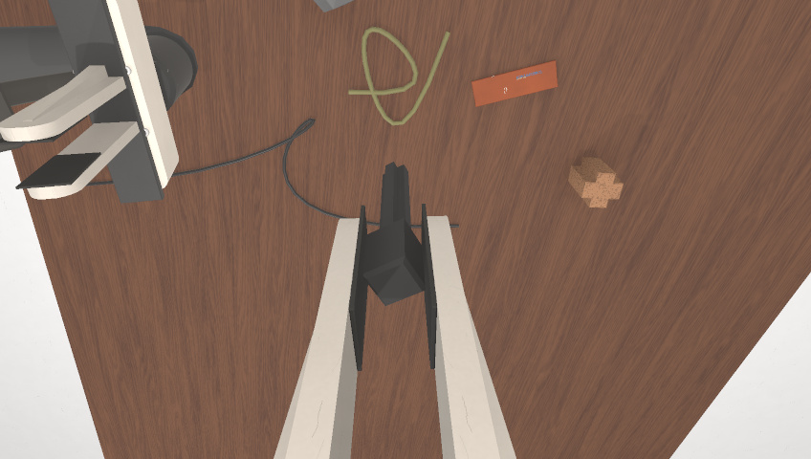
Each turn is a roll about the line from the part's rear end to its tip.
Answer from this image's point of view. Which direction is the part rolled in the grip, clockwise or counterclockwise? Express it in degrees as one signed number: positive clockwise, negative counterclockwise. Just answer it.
-27
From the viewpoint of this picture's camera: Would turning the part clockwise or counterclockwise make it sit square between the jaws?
clockwise
